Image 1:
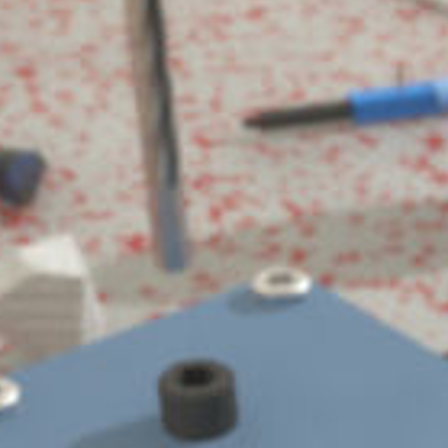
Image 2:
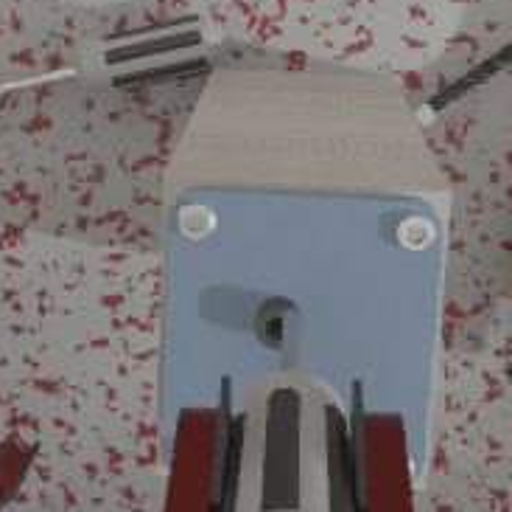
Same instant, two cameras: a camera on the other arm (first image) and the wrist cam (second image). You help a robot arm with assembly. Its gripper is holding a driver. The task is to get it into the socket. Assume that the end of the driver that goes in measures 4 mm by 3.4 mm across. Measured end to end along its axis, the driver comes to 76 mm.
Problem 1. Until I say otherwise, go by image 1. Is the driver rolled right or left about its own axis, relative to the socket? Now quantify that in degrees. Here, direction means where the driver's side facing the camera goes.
Unclear from this view: somewhere between 6° left and 26° right. A closer look or another angle would help.
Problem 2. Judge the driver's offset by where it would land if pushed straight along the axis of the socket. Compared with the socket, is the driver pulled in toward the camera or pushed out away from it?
Pushed out
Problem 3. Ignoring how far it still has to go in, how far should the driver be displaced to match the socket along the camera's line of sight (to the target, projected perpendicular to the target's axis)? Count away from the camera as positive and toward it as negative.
-6.5 mm
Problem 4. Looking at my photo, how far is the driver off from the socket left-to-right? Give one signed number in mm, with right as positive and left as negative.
-1.0 mm
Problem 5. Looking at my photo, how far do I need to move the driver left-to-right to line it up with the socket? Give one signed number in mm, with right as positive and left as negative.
+1.0 mm
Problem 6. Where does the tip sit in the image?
x=173, y=266
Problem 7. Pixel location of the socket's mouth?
x=195, y=376
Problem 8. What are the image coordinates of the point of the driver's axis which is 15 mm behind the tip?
x=159, y=136
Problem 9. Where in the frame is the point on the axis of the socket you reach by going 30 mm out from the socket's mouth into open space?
x=166, y=114
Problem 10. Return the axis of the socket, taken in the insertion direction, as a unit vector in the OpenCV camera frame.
[-0.01, 0.83, 0.56]
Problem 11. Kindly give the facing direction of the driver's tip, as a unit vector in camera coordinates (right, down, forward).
[-0.02, 0.82, 0.57]
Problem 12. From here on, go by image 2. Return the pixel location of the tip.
x=292, y=319
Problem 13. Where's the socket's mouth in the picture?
x=278, y=329
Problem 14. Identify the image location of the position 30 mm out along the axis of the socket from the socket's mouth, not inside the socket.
x=274, y=404
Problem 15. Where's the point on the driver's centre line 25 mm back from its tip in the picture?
x=291, y=384
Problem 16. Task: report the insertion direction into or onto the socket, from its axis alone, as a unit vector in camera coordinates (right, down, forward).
[0.03, -0.24, 0.97]
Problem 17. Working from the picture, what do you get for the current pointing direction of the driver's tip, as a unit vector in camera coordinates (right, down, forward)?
[0.03, -0.24, 0.97]
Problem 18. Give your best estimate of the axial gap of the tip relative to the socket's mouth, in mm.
10.1
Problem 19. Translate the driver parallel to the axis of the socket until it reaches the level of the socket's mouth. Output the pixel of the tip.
x=293, y=298
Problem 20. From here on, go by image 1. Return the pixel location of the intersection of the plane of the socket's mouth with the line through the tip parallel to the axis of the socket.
x=183, y=347
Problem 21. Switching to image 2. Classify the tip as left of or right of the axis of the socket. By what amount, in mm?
2.5 mm right
